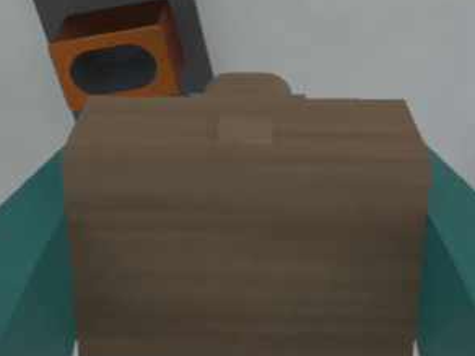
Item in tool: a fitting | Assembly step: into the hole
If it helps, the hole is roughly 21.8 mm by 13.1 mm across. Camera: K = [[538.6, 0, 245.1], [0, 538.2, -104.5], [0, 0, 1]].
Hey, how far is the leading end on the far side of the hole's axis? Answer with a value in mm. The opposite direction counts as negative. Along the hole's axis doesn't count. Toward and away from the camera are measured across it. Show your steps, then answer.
Leading end at (247, 93), hole at (113, 70)
Gap along the axis ≈ 11.0 mm
Pushed straight in, it lands at (247, 64)
Its miss has a component of 28.6 px nearer to the camera
Scale that way ≈ 3.49 px/mm
Offset = 28.6 / 3.49 = 8.2 mm
Final answer: -8.2
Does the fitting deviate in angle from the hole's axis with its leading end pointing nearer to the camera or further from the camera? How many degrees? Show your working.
Leading end at (247, 93)
30 mm back along its center line: (246, 195)
If it were straight, that would be at (248, 205)
The difference has a component of 9.1 px nearer to the camera
At about 4.62 px/mm, that's 9.1 / 4.62 = 2.0 mm
Its tail end leans asin(2.0 / 30) = 4° that way, so its leading end points further from the camera
Final answer: Further, 4°
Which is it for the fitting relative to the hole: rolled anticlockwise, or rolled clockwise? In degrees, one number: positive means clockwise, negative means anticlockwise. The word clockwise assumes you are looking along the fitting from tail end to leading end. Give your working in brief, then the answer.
Across its leading end, its midline runs from (207, 92) to (288, 93)
Matched to the hole, that would run from (208, 99) to (288, 86)
So it's rolled about 11° clockwise
Final answer: 11
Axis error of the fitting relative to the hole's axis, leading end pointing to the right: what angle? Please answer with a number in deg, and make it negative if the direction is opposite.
2
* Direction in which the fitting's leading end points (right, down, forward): [0.02, -0.23, 0.97]
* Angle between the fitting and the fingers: 4°
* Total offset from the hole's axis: 33.1 mm
